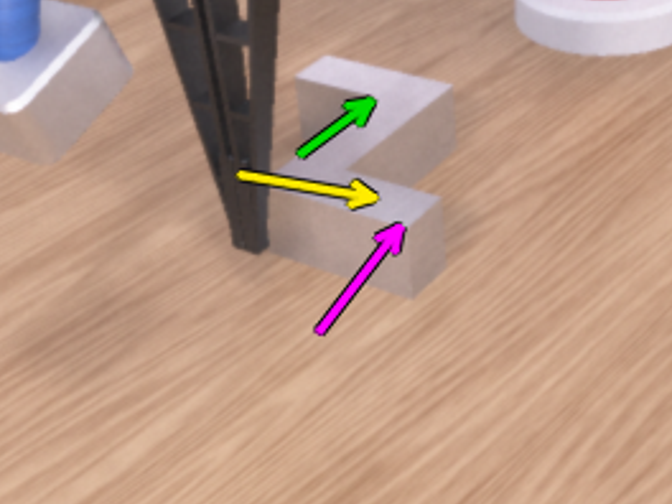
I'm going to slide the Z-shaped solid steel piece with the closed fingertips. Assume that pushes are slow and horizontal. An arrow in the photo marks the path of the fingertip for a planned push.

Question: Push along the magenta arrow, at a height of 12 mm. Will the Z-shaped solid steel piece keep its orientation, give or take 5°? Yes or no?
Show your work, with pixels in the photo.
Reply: The push goes from [320, 330] to [399, 228].
In the photo, it goes mostly up.
The center of mass is at [364, 165]. Projected to the push's height, it's at [365, 172].
The push's line passes right of the center of mass.
Pushing up, right of the center of mass, turns it counterclockwise.
Answer: No
